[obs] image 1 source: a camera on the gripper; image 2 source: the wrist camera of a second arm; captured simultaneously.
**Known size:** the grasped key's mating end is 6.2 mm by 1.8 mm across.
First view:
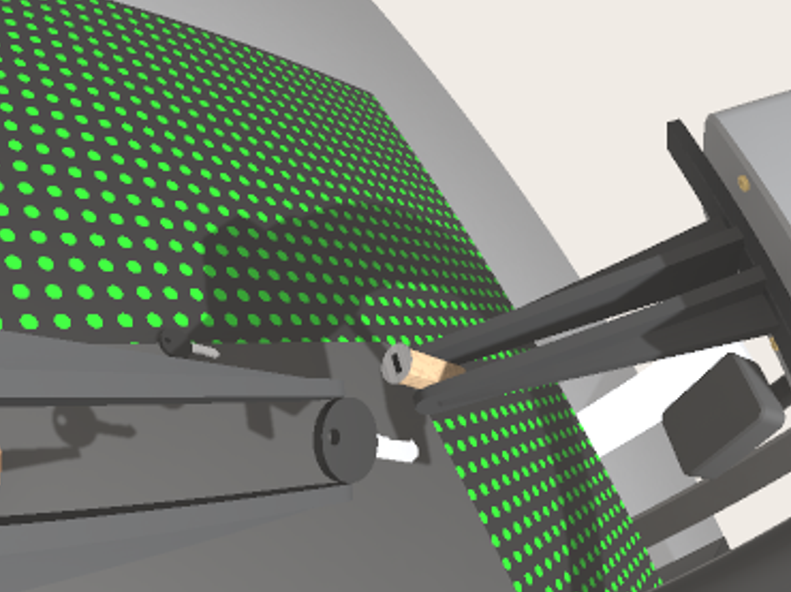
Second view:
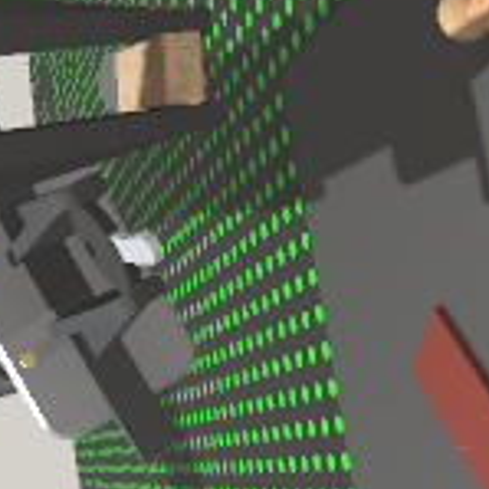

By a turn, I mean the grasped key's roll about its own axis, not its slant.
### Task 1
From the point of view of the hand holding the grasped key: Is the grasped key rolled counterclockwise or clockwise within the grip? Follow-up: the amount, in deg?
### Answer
clockwise, 2°
